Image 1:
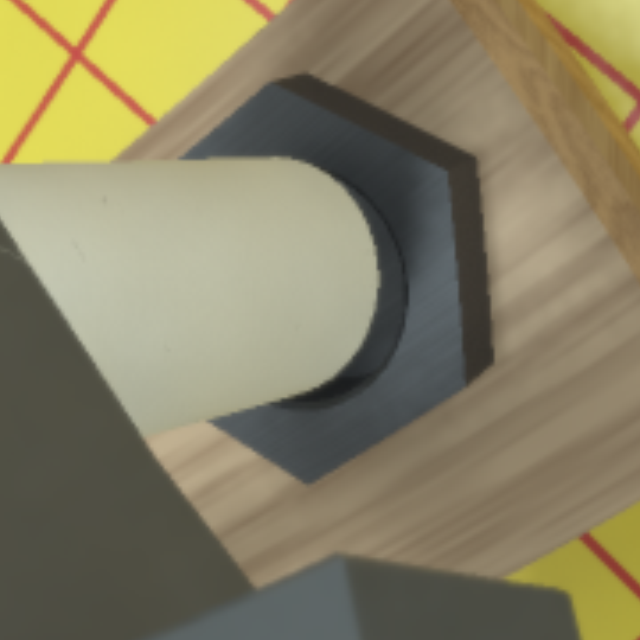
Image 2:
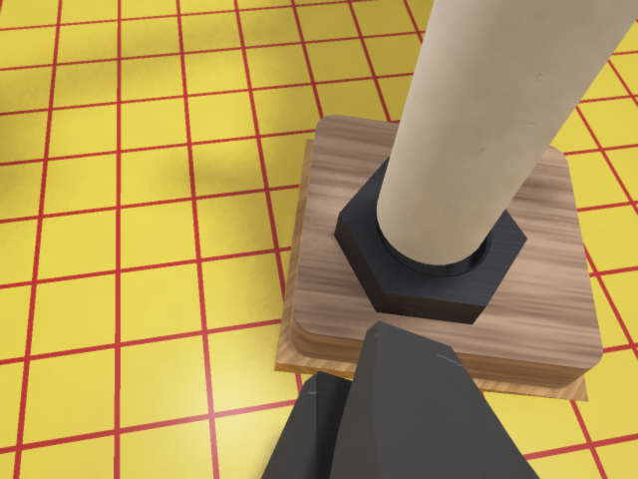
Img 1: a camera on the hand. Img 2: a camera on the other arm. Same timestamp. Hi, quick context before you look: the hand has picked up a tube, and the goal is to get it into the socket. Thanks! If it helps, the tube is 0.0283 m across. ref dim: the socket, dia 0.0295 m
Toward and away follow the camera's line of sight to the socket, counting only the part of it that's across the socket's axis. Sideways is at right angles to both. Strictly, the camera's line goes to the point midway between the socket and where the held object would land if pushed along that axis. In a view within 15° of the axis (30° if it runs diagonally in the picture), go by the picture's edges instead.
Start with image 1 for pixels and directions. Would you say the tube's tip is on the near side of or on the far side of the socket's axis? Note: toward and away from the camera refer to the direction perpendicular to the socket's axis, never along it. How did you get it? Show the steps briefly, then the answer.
Image 1: tip at [271, 277], socket at [292, 288]
Image 2: tip at [432, 213], socket at [433, 225]
Let g be the gap along the axis, d the offset away from image 1's camera, and s the offset downward in image 1
s ≈ -2.3 mm
In image 1 it looks 1.7 mm out along the axis: 0.48 g + 0.87 d + 0.01 s = 1.7
In image 2 it looks -1.7 mm across the axis (right is positive): 0.98 d - 0.21 s = -1.7
Solving: g = 7.6 mm, d = -2.2 mm
Final answer: near side
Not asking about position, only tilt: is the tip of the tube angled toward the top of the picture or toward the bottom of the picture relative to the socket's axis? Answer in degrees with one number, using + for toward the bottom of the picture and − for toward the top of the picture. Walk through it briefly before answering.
Tip at [271, 277]
30 mm back along its center line: [131, 298]
If it were straight, that would be at [140, 338]
The difference has a component of 39.6 px toward the top of the picture
At about 9.65 px/mm, that's 39.6 / 9.65 = 4.1 mm
Its tail end leans asin(4.1 / 30) = 8° that way, so its tip points toward the bottom of the picture
Final answer: +8
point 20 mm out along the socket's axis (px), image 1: [215, 326]
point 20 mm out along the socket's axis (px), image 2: [456, 178]
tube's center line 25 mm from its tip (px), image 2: [458, 158]
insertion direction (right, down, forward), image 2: [-0.11, 0.54, 0.83]
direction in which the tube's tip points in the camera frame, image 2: [-0.05, 0.43, 0.90]
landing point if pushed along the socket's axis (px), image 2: [424, 230]
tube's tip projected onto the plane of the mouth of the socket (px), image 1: [299, 264]
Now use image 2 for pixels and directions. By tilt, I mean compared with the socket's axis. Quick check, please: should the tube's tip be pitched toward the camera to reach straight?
Yes
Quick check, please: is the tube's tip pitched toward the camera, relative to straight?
No
